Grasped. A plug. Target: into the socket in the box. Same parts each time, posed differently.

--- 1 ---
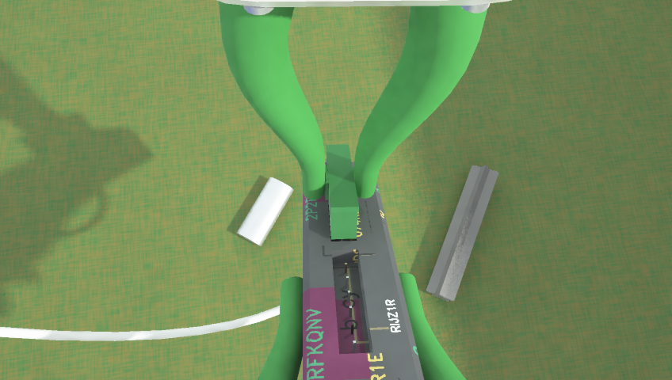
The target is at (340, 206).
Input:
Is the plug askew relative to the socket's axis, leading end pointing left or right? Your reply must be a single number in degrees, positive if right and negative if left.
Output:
0

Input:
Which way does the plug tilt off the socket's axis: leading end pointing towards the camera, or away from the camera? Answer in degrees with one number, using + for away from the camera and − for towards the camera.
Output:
0

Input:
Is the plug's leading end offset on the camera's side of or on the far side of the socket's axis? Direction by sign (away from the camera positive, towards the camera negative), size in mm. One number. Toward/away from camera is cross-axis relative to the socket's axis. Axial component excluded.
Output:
0.0
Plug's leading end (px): (340, 204)
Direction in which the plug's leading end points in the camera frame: [0.00, 0.81, 0.58]

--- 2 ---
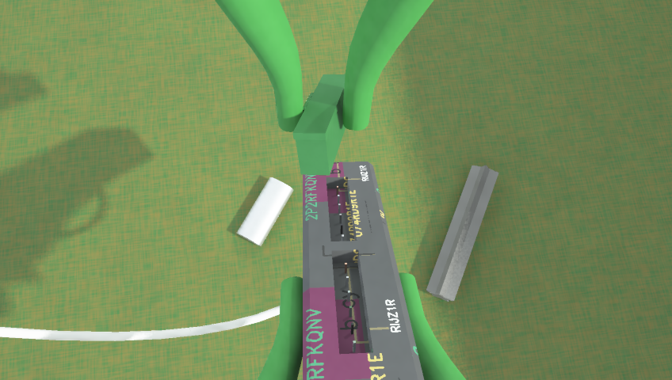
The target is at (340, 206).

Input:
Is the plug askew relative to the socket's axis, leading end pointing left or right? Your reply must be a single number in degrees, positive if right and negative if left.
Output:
+5

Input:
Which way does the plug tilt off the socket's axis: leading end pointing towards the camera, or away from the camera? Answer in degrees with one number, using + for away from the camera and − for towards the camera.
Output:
+1

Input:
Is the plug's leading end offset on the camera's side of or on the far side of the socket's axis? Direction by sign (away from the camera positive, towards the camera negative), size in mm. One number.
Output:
-6.6
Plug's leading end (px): (328, 141)
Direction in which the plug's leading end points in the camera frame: [0.08, 0.80, 0.59]

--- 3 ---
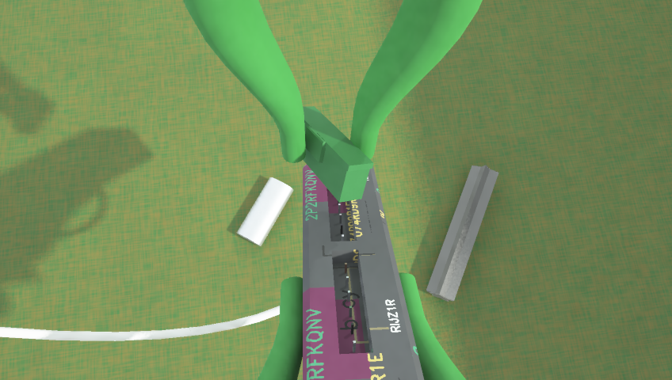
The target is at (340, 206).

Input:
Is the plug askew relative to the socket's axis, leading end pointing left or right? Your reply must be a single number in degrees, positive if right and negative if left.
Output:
-11

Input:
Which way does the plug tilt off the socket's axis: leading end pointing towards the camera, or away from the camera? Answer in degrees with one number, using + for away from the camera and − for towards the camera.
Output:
-2

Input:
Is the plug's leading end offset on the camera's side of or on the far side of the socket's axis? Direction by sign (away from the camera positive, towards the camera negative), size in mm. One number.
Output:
-1.7
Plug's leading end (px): (322, 169)
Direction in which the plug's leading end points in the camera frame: [-0.19, 0.82, 0.54]

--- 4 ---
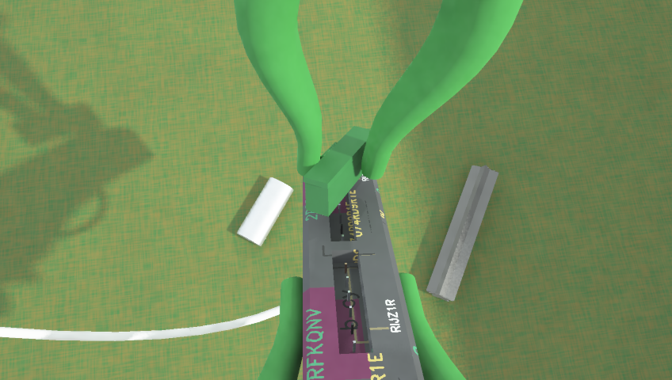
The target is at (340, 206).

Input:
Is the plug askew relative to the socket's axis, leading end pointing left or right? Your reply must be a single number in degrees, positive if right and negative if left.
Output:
0

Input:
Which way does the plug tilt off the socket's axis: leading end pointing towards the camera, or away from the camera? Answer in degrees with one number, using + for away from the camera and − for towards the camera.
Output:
0

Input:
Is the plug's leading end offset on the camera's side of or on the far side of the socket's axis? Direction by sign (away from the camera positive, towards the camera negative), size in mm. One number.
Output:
+4.1
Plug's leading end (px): (341, 185)
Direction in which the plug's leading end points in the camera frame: [0.00, 0.81, 0.58]

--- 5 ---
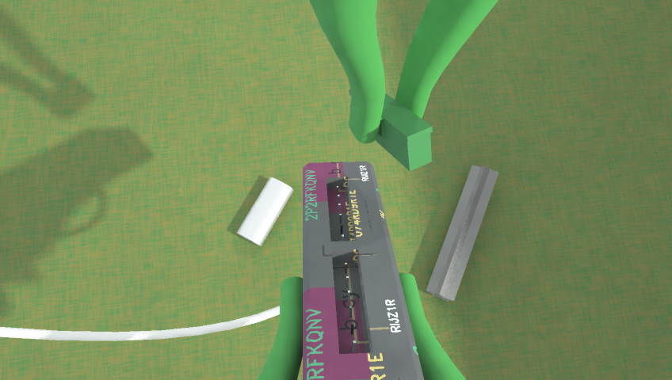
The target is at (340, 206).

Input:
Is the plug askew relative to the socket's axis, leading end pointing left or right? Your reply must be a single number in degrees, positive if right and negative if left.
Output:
+10

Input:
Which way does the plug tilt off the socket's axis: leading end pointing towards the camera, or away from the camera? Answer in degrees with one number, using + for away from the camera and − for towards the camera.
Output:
+5

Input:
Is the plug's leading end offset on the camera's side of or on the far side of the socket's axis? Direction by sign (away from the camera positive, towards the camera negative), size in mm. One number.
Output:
+10.5
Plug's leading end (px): (390, 141)
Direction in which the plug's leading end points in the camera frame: [0.17, 0.76, 0.63]

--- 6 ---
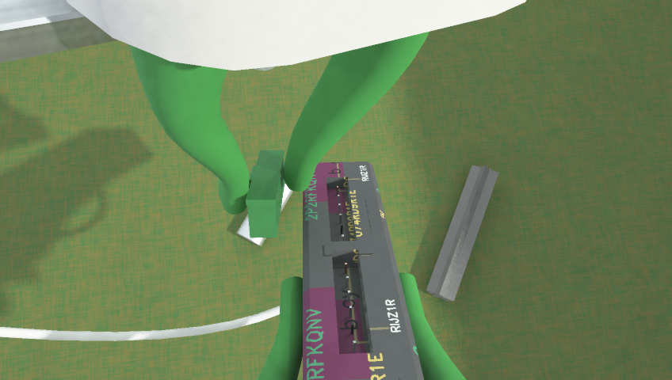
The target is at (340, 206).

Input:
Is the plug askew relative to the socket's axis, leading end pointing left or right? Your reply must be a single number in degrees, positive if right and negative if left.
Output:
-1

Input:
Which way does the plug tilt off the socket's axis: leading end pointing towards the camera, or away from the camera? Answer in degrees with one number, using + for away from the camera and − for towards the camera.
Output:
-8

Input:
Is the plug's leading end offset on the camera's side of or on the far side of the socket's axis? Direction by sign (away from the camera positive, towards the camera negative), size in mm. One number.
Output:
-4.8
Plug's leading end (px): (269, 208)
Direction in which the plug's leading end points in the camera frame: [-0.02, 0.89, 0.46]

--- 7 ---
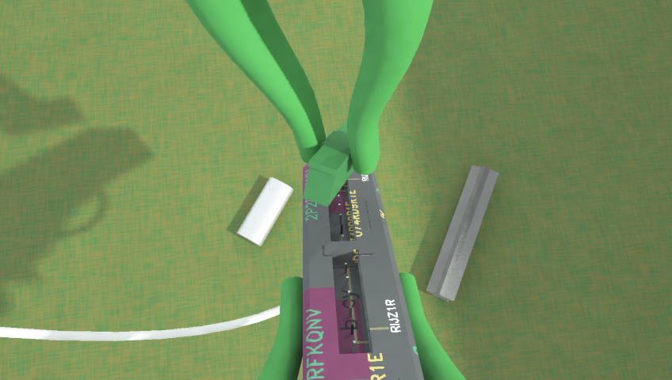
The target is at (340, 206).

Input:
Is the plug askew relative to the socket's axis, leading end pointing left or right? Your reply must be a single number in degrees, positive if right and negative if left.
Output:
-11

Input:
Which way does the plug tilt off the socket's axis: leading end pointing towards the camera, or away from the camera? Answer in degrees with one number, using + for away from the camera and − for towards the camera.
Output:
-3

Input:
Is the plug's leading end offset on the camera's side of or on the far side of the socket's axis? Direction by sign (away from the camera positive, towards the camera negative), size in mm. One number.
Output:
-1.9
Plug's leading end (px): (335, 176)
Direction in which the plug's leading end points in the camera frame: [-0.20, 0.82, 0.53]

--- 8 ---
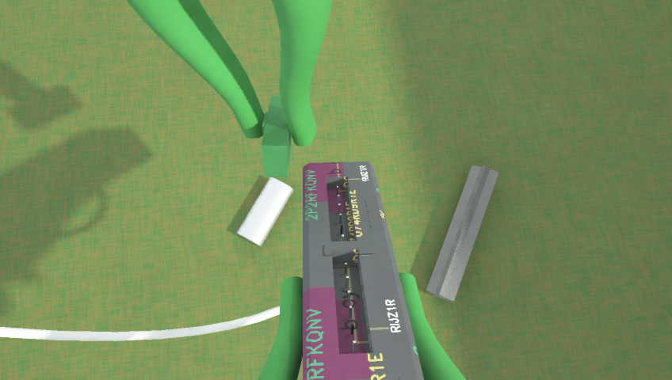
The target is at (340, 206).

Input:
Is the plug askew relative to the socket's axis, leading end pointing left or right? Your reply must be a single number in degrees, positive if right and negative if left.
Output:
-1

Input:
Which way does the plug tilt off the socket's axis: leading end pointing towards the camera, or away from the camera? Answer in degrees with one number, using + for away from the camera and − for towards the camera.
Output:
+1

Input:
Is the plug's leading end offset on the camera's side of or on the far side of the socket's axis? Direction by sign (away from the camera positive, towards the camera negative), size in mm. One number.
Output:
+26.4
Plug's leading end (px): (280, 150)
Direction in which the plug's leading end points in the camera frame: [-0.02, 0.80, 0.60]
